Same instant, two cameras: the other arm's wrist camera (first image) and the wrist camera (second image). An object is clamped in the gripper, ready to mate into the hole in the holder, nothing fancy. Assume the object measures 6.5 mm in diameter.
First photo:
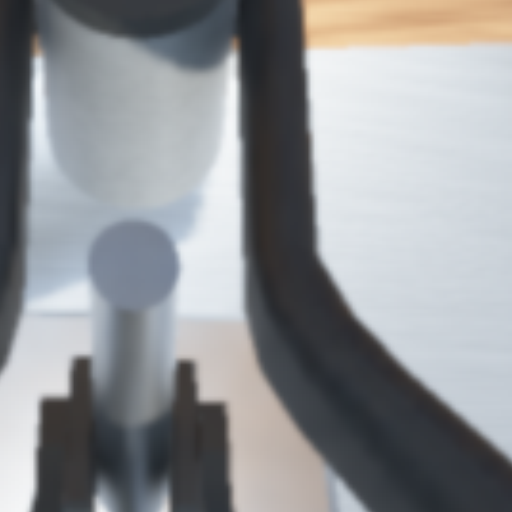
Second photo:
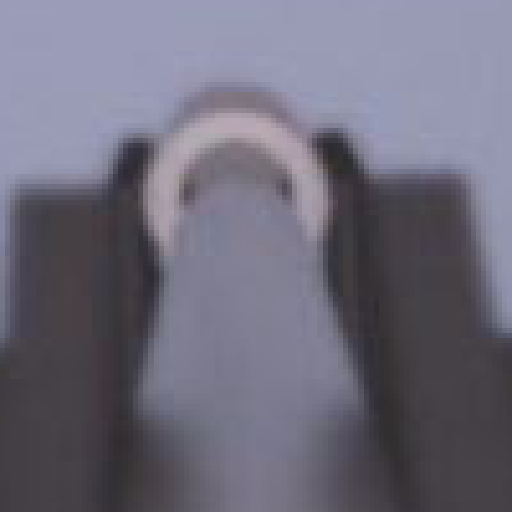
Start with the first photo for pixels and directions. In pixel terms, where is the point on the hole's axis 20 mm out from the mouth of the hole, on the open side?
(134, 247)
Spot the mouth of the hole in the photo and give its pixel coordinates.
(135, 125)
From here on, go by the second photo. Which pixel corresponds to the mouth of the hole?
(237, 198)
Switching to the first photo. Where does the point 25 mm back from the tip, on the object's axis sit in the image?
(133, 377)
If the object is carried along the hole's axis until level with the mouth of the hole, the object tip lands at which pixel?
(135, 125)
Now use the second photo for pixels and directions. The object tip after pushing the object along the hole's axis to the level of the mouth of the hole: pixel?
(237, 198)
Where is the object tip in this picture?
(240, 252)
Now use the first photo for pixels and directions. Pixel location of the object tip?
(134, 264)
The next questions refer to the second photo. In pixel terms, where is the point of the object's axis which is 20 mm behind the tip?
(245, 328)
